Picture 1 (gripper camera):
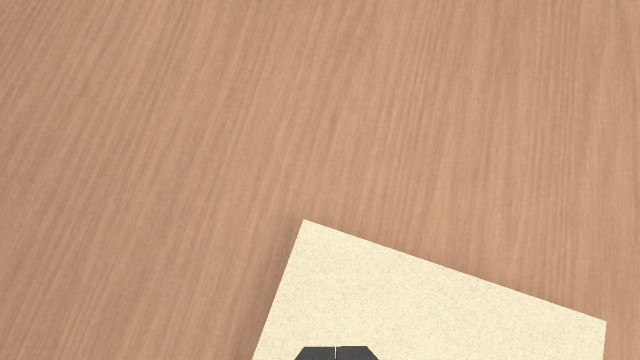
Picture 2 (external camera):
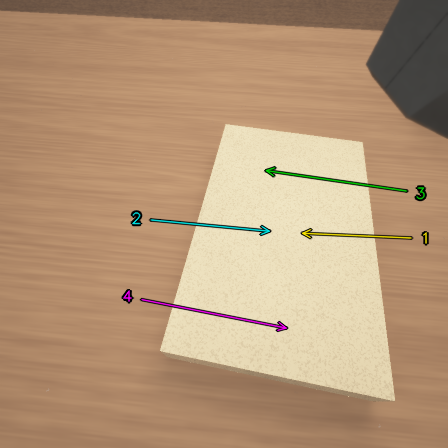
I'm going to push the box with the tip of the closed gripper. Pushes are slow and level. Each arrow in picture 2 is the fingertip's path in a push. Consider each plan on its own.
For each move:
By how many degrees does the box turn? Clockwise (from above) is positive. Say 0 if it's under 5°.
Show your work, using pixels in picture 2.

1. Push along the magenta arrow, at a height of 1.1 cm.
Center of mass: [282, 230]
Path: [141, 299] to [286, 328]
Looking along the push, its line passes 5.7 cm right of the center of mass.
Pushing on the right turns it counterclockwise.
Answer: -34

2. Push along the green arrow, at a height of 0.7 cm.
Center of mass: [282, 230]
Path: [406, 190] to [266, 170]
Looking along the push, its line passes 5.2 cm right of the center of mass.
Pushing on the right turns it counterclockwise.
Answer: -34
